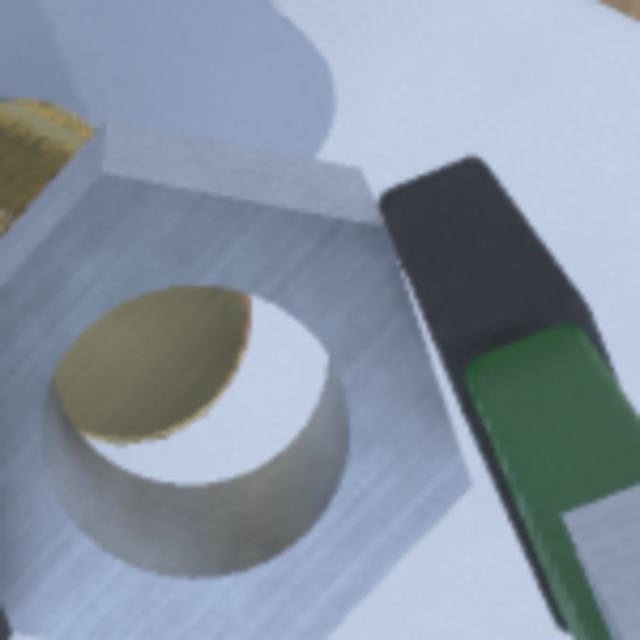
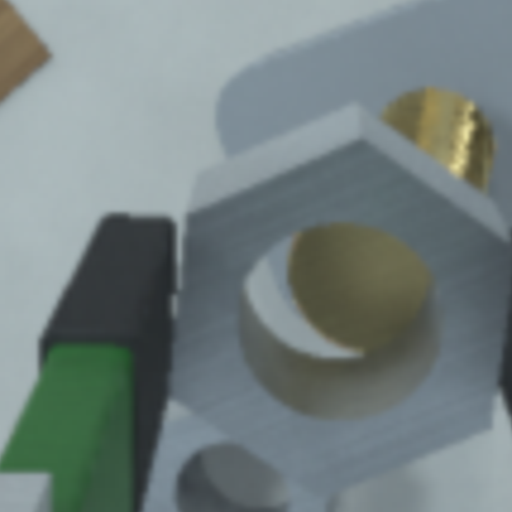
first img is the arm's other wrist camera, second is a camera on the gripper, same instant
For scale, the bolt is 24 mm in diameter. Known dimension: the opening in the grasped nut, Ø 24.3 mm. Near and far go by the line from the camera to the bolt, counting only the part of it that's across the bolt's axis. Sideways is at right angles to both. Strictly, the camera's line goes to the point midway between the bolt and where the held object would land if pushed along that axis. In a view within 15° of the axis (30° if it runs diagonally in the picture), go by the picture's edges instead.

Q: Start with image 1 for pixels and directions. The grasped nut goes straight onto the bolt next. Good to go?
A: Not yet. Tilt the grasped nut's tail end 10° to the right and 5° toward the top of the picture, pivoting on its leading end. Shift the grasped nut 4.0 mm to the left and 1.4 mm toward the top of the picture. Then push it straight on.
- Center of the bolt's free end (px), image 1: (129, 321)
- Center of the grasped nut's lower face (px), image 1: (190, 353)
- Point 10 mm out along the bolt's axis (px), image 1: (150, 346)
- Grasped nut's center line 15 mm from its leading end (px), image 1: (194, 411)
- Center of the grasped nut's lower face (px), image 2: (337, 269)
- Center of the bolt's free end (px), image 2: (368, 275)
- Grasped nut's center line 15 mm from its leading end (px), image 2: (339, 308)
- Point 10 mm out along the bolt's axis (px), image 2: (356, 299)
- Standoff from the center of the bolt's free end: 7.5 mm
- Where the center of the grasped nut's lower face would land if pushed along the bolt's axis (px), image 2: (346, 252)
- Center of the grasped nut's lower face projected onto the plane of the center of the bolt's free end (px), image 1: (173, 335)
